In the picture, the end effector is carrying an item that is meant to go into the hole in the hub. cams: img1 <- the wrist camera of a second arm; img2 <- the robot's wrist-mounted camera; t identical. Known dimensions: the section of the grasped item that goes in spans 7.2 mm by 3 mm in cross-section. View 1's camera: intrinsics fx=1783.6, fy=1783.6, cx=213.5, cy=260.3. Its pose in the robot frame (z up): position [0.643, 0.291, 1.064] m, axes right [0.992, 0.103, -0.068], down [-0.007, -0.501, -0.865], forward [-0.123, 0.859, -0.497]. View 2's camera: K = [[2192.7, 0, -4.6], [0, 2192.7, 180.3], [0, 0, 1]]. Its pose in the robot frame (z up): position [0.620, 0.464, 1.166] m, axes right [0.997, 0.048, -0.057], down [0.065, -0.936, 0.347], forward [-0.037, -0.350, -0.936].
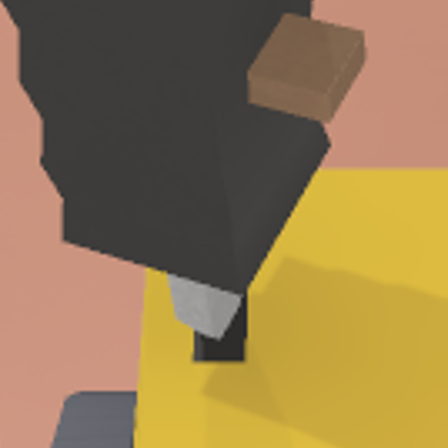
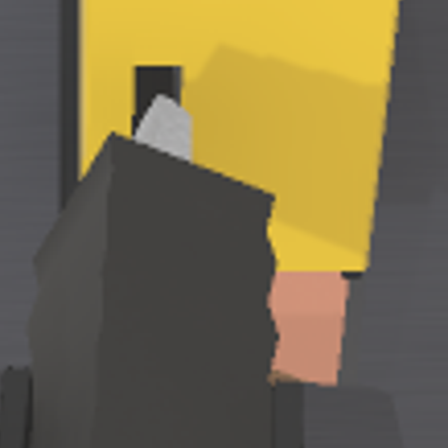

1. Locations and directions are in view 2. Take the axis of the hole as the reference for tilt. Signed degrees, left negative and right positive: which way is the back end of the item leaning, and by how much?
-4°
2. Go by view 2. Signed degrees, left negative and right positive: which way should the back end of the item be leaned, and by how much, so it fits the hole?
+4°
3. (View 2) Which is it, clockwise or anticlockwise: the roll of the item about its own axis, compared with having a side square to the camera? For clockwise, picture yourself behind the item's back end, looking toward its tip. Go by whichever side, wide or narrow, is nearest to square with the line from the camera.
Clockwise
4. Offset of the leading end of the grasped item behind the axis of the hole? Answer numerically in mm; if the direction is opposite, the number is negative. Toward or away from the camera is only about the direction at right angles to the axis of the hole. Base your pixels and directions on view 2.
+0.4
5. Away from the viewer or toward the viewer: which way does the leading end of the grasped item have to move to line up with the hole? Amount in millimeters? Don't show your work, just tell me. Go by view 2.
Toward, 0.4 mm
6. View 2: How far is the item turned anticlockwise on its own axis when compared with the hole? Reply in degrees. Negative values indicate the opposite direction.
-24
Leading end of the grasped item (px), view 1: (220, 321)
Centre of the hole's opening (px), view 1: (220, 319)
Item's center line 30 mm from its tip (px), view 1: (170, 33)
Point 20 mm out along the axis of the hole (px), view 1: (209, 138)
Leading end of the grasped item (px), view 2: (157, 110)
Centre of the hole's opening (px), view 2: (156, 105)
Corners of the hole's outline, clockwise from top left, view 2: (133, 66), (182, 65), (179, 142), (131, 143)
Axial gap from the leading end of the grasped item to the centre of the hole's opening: 0.2 mm
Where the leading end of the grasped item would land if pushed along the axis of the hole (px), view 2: (157, 108)
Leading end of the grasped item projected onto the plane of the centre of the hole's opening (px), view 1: (221, 323)
